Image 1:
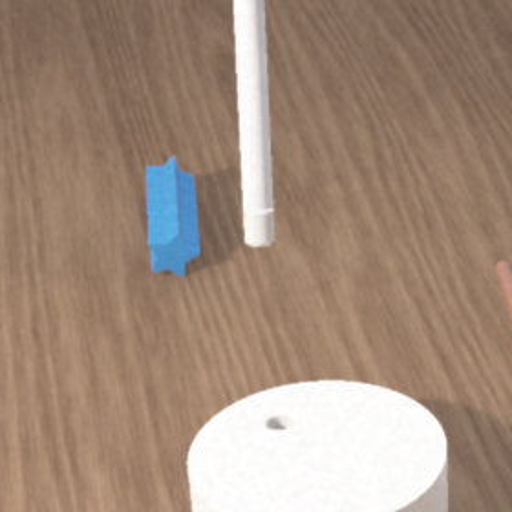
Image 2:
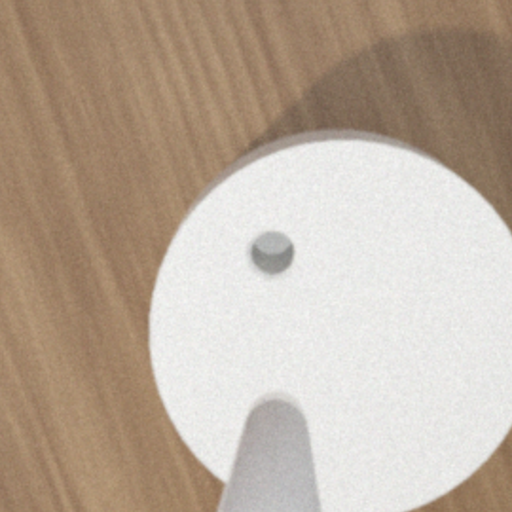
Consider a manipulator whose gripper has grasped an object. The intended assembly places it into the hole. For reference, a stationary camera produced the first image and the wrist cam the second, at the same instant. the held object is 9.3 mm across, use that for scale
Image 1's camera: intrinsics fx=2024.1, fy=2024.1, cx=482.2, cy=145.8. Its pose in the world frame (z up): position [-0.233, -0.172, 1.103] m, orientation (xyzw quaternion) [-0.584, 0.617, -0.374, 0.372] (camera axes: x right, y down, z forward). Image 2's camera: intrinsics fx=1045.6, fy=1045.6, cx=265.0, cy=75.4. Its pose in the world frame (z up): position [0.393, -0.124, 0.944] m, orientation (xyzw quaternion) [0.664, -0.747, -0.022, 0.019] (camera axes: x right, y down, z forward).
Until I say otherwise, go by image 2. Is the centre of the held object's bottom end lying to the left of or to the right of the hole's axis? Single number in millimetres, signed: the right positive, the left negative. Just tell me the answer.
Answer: -0.1
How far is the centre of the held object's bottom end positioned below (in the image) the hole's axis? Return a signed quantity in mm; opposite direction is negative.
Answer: +8.6
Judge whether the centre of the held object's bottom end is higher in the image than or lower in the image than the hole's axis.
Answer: lower
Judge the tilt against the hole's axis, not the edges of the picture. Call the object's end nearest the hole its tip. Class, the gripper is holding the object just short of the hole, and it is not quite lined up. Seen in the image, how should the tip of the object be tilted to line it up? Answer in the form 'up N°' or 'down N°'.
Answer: up 14°
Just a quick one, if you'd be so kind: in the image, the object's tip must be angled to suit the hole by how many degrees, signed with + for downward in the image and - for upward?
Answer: -14°
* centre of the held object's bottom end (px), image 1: [260, 243]
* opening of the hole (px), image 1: [279, 420]
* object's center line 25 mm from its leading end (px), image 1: [256, 167]
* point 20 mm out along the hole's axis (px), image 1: [275, 370]
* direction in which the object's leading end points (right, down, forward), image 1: [0.02, 0.98, 0.21]
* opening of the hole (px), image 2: [273, 253]
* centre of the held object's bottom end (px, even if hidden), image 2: [276, 422]
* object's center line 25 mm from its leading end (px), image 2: [274, 449]
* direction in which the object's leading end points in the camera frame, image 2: [0.02, 0.19, 0.98]
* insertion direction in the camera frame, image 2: [0.00, -0.06, 1.00]
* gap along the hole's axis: 72.9 mm
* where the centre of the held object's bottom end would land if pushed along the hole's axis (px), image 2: [272, 292]
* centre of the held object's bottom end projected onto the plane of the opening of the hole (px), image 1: [275, 435]
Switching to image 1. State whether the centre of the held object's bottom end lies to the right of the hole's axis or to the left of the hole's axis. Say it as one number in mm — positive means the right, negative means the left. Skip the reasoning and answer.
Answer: -1.9
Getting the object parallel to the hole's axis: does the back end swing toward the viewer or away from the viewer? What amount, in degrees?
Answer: 14° toward
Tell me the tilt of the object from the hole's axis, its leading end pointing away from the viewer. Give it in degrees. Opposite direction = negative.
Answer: -14
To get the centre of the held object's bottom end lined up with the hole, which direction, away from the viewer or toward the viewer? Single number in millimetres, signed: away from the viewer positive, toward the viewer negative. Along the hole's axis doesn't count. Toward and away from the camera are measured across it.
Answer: +8.4
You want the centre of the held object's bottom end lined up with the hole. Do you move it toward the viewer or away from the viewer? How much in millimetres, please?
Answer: 8.4 mm away
